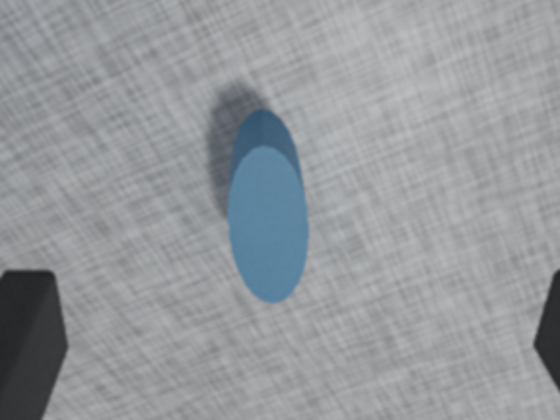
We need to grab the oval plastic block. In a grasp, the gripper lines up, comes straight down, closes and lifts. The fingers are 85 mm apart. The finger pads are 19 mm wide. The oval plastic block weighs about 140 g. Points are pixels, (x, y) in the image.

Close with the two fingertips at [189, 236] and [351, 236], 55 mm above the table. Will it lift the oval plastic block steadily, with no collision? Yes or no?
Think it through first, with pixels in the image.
Way in: clear.
Between the pads: nothing. They close 10 mm short of it.
Answer: No
